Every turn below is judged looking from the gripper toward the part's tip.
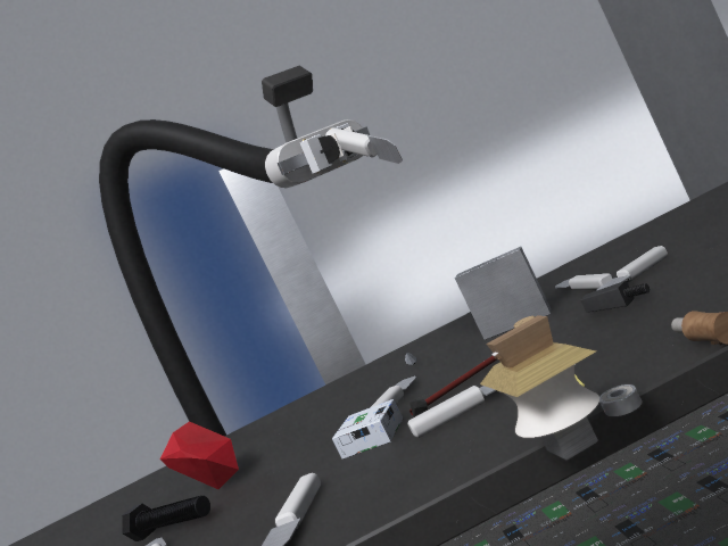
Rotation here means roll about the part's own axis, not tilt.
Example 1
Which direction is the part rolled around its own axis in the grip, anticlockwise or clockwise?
Clockwise
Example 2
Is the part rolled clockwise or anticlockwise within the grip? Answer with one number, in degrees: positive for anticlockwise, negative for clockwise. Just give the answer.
-18
